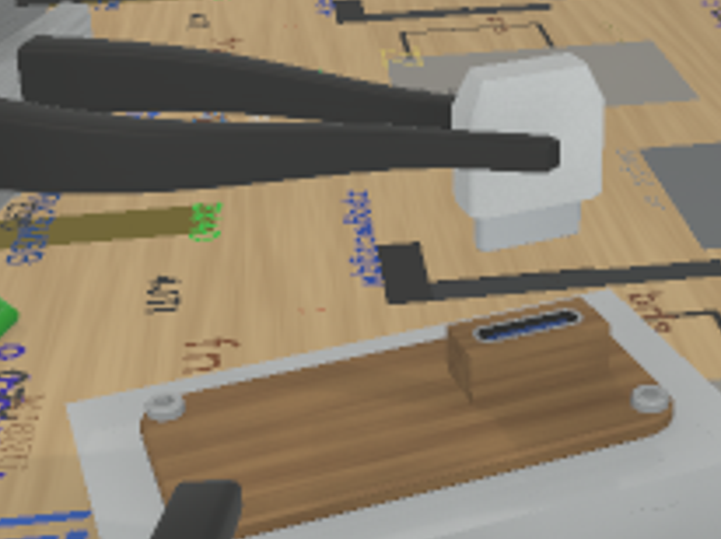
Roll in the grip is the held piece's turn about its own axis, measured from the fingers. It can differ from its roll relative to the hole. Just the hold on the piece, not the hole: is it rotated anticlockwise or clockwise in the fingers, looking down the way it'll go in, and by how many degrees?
Anticlockwise, 22°
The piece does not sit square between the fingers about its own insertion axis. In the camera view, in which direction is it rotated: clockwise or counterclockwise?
Counterclockwise
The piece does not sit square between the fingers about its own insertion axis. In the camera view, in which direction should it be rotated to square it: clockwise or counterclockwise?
Clockwise
